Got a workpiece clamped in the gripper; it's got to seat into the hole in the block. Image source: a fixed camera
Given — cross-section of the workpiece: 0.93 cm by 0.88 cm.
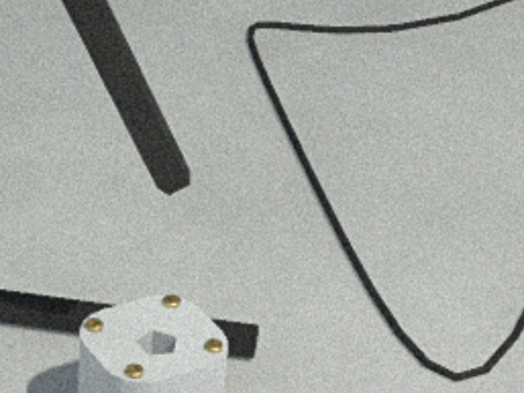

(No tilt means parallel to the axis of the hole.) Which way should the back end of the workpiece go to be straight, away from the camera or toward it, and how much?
Away from the camera, 6 degrees.
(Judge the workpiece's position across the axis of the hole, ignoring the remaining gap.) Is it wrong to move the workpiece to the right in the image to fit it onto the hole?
Yes
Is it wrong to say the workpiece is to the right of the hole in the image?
No
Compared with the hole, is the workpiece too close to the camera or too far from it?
Too far
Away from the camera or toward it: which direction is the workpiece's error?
Away from the camera.
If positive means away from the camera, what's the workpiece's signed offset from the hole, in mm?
+18 mm
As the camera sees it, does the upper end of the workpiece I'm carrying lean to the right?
No
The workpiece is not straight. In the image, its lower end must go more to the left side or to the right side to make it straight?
left
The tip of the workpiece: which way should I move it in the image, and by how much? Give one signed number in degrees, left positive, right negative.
24°
